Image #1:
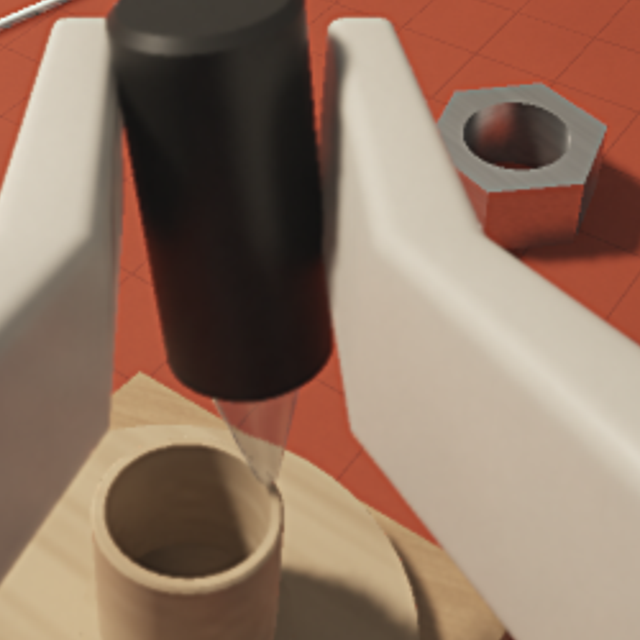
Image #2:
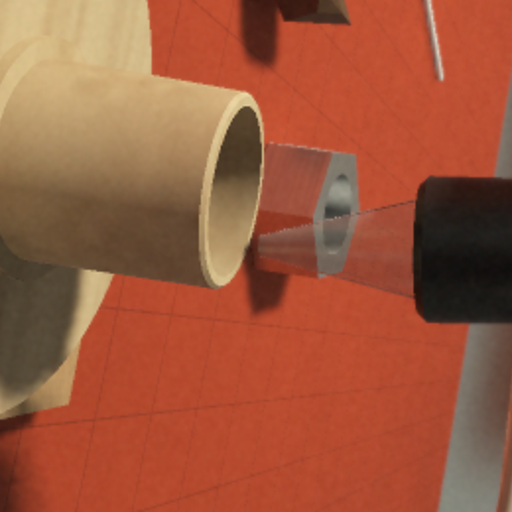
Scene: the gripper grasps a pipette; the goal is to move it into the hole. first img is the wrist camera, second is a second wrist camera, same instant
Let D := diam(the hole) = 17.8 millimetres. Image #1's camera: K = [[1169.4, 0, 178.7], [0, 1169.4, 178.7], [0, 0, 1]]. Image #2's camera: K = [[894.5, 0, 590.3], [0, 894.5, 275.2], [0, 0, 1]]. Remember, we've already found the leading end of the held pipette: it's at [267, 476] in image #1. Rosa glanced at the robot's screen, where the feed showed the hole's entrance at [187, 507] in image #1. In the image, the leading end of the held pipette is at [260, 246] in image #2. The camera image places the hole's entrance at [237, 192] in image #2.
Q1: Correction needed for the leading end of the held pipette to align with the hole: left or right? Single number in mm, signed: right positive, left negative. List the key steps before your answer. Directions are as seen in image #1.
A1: Leading end at [267, 476], hole at [187, 507]
Gap along the axis ≈ 1.5 mm
Pushed straight in, it lands at [266, 486]
Its miss has a component of 78.2 px right
Scale that way ≈ 9.36 px/mm
Offset = 78.2 / 9.36 = 8.4 mm
=> -8.4
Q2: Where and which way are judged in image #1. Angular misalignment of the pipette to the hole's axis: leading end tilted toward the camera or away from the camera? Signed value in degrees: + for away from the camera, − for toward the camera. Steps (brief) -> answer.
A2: If it were straight, the pipette would be seen about 41° from end-on
It's seen about 44° from end-on
Its tail end leans 44 - 41 = 3° away from the camera, so its leading end points toward the camera
=> -3
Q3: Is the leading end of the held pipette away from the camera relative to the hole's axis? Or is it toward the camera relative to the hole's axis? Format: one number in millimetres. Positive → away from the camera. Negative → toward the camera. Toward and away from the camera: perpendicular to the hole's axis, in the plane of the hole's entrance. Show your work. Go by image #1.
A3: Image #1: leading end at [267, 476], hole at [187, 507]
Image #2: leading end at [260, 246], hole at [237, 192]
Let g be the gap along the axis, d the offset away from image #1's camera, and s the offset to the right in image #1
s ≈ 8.4 mm
In image #1 it looks 3.3 mm out along the axis: 0.63 g + 0.77 d - 0.04 s = 3.3
In image #2 it looks 3.3 mm out along the axis: 0.97 g + 0.22 d + 0.13 s = 3.3
Solving: g = 1.5 mm, d = 3.5 mm
=> 3.5
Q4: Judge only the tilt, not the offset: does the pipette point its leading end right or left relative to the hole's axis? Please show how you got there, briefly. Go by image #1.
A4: Leading end at [267, 476]
50 mm back along its center line: [211, 59]
If it were straight, that would be at [293, 69]
The difference has a component of 82.4 px left
At about 11.96 px/mm, that's 82.4 / 11.96 = 6.9 mm
Its tail end leans asin(6.9 / 50) = 8° that way, so its leading end points right
=> right
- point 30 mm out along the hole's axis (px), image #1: [189, 291]
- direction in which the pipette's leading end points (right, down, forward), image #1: [0.13, 0.84, 0.52]
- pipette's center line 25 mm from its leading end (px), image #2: [485, 250]
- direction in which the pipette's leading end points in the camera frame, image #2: [-1.00, -0.02, -0.10]
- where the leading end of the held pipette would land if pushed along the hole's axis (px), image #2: [246, 243]
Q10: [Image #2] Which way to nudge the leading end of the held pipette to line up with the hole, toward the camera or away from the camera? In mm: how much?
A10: toward, 7.3 mm
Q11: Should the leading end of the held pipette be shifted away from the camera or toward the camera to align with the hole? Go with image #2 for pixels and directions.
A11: toward
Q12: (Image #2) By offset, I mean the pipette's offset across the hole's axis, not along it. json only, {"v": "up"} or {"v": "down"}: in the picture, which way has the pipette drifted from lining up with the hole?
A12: {"v": "down"}
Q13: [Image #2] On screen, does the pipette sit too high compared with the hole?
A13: No
